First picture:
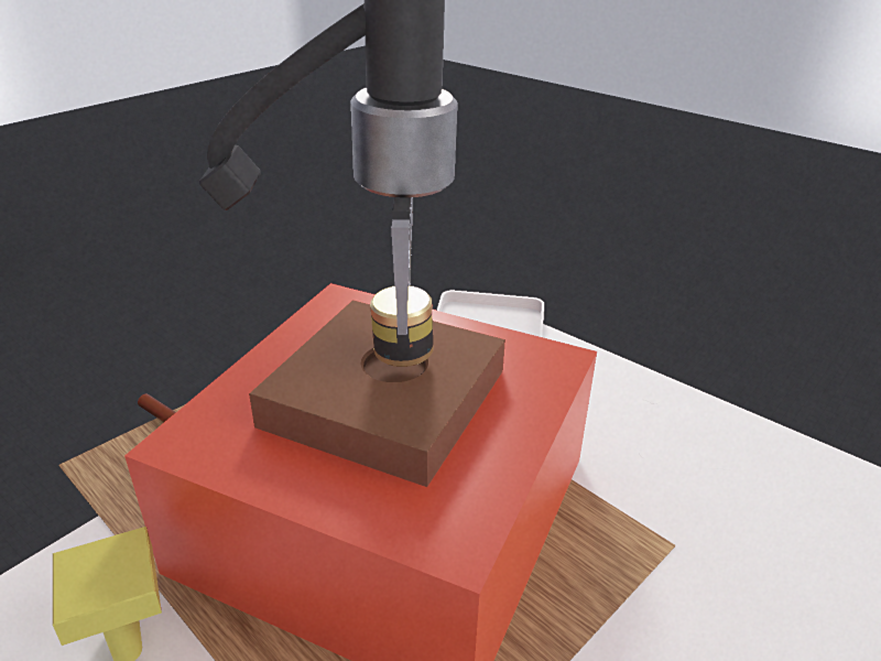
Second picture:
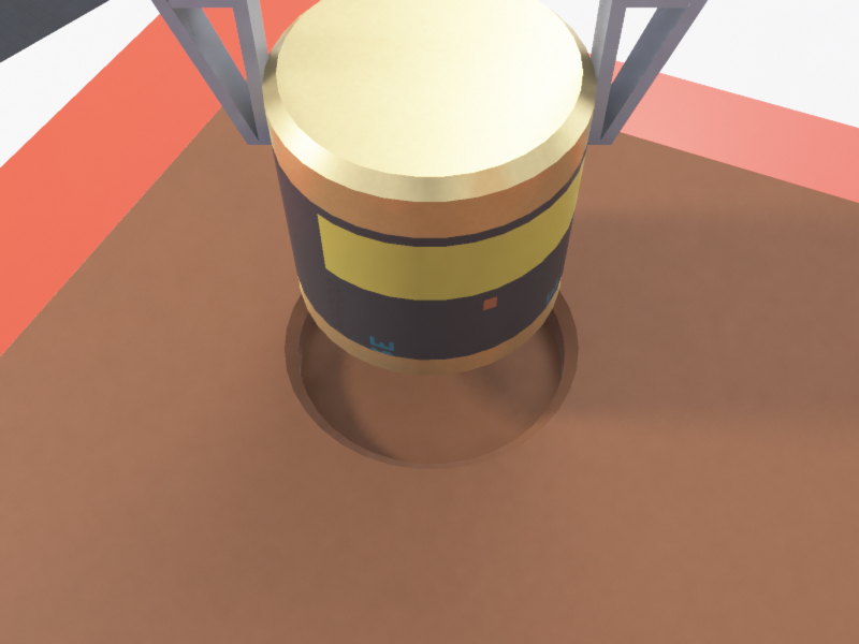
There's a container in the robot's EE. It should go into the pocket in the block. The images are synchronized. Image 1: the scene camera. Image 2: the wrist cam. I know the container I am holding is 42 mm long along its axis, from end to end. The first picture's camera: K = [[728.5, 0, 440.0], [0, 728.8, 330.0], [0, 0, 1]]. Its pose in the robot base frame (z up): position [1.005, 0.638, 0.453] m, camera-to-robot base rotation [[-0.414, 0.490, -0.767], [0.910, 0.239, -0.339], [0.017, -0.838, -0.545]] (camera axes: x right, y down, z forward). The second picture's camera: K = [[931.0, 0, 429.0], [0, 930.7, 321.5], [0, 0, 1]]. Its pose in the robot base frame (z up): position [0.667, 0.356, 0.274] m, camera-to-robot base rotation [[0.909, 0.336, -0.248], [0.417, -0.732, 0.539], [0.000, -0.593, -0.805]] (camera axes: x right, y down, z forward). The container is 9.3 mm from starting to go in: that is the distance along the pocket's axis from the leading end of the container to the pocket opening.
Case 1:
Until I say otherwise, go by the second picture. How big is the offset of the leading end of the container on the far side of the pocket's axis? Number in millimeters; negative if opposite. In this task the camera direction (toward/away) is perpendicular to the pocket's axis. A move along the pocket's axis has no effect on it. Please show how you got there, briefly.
The second picture: leading end at (429, 270), pocket at (431, 338)
The first picture: leading end at (404, 351), pocket at (394, 362)
Let g be the gap along the axis, d the offset away from the second picture's camera, and s the offset to the right in the second picture
s ≈ -0.3 mm
In the second picture it looks 10.9 mm out along the axis: 0.58 g + 0.82 d = 10.9
In the first picture it looks 7.5 mm out along the axis: 0.81 g - 0.04 d - 0.58 s = 7.5
Solving: g = 9.4 mm, d = 6.7 mm
So: 6.7

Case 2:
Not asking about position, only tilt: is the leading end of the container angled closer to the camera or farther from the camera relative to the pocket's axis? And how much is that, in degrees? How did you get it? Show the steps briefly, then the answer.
Leading end at (429, 270)
30 mm back along its center line: (429, 135)
If it were straight, that would be at (429, 129)
The difference has a component of 6.1 px closer to the camera
At about 5.05 px/mm, that's 6.1 / 5.05 = 1.2 mm
Its top leans asin(1.2 / 30) = 2° that way, so its leading end points farther from the camera
So: 2 deg farther

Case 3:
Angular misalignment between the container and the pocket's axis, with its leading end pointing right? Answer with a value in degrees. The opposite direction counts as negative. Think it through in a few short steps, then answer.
Leading end at (429, 270)
30 mm back along its center line: (429, 135)
If it were straight, that would be at (429, 129)
The difference has a component of 0.4 px left
At about 7.39 px/mm, that's 0.4 / 7.39 = 0.1 mm
Its top leans asin(0.1 / 30) = 0° that way
So: 0

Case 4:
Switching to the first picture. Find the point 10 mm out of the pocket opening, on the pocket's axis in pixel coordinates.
(394, 350)

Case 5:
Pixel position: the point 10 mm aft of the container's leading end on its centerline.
(403, 339)

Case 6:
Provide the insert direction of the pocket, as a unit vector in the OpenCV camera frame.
[-0.02, 0.84, 0.55]

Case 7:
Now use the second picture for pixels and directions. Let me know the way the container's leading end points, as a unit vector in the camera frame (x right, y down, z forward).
[0.00, 0.56, 0.83]

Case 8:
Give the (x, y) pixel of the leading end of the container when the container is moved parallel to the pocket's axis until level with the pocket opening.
(429, 305)

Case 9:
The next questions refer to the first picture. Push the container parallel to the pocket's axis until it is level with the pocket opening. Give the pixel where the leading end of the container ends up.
(404, 362)

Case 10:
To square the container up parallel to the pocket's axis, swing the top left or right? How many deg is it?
2 deg right

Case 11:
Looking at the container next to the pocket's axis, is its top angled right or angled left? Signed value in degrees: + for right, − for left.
-2
